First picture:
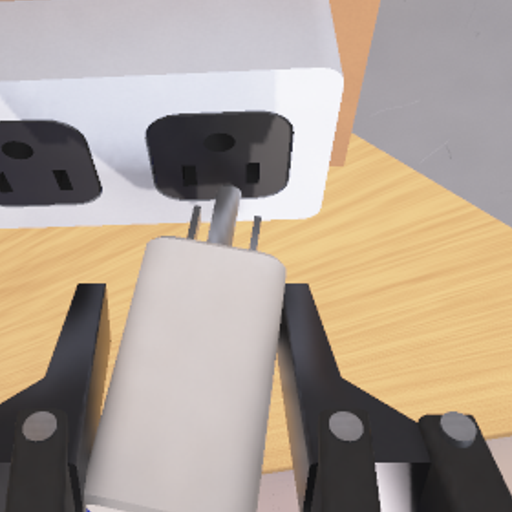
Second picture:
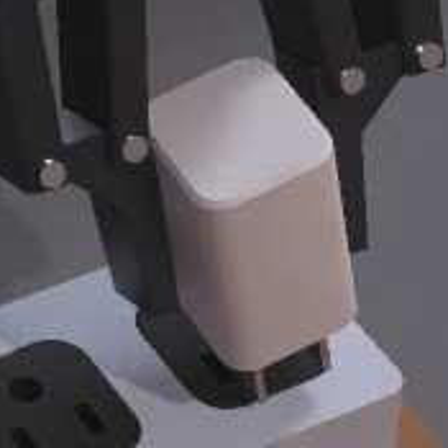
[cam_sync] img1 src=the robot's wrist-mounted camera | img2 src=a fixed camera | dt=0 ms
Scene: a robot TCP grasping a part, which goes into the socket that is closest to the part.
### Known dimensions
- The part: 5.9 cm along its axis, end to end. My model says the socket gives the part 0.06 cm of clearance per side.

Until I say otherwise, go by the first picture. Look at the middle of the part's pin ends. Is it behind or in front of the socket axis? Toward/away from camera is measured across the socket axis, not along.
behind
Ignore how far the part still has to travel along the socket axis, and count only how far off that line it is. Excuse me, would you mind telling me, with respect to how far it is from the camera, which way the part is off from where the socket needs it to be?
Too far from the camera
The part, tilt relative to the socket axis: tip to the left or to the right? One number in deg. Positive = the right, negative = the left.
11
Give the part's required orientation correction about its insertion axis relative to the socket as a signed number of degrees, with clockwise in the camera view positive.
-4°
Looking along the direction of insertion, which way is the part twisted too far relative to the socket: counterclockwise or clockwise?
clockwise
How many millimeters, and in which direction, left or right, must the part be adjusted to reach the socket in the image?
1.3 mm, left
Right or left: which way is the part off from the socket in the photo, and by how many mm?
Right, 1.3 mm
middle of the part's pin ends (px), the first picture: x=228, y=204
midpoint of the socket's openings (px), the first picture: x=220, y=160
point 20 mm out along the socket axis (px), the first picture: x=223, y=252
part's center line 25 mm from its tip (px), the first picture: x=206, y=321
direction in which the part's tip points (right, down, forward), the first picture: [0.19, -0.80, 0.57]
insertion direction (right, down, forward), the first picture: [0.00, -0.81, 0.59]
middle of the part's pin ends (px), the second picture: x=271, y=356
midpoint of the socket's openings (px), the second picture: x=232, y=337
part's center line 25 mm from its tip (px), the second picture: x=255, y=262
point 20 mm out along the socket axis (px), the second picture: x=238, y=254
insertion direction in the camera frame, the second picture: [0.04, 0.82, 0.57]
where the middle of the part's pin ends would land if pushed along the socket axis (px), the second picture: x=270, y=372
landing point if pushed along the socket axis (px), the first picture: x=227, y=188
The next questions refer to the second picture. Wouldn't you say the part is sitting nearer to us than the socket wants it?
Yes
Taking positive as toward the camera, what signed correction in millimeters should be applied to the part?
-7.6 mm
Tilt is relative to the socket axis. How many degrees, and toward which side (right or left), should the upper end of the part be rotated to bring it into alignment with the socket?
9° to the right
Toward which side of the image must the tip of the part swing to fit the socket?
Left
